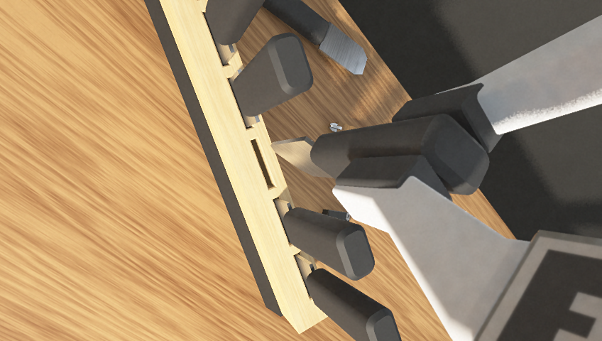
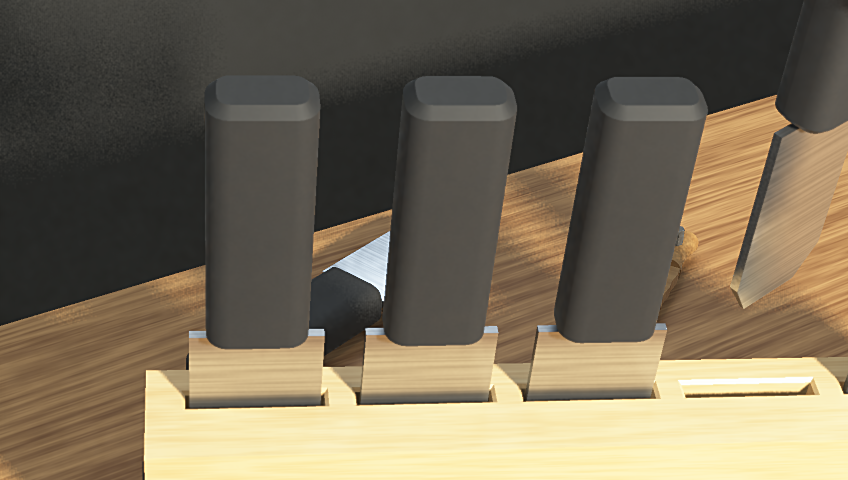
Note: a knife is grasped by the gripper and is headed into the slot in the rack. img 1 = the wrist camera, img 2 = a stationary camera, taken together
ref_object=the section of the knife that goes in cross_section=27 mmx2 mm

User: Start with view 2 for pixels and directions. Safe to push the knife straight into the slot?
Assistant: No. Roll the knife 36° clockwise, as seen from its tail end. Move the knife 2.3 mm to the right and 6.1 mm toward the viewer. Then push it straight in.
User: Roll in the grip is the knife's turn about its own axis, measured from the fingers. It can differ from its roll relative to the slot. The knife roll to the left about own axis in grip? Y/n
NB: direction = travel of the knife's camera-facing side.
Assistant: no
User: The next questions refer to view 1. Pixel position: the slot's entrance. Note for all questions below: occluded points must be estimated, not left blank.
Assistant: (263, 163)
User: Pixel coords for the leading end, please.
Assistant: (287, 159)
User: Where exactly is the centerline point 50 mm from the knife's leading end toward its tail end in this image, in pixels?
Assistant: (336, 158)
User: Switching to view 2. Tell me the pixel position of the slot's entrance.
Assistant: (749, 387)
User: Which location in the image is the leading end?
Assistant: (766, 292)
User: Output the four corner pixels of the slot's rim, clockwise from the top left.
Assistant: (682, 382), (810, 379), (815, 392), (686, 395)
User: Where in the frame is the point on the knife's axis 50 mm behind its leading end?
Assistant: (825, 98)
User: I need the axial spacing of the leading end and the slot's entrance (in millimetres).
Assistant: 22.1 mm
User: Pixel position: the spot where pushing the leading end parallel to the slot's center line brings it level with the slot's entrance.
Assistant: (744, 365)
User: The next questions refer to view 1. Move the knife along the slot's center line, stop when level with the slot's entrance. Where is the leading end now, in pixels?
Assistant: (274, 160)
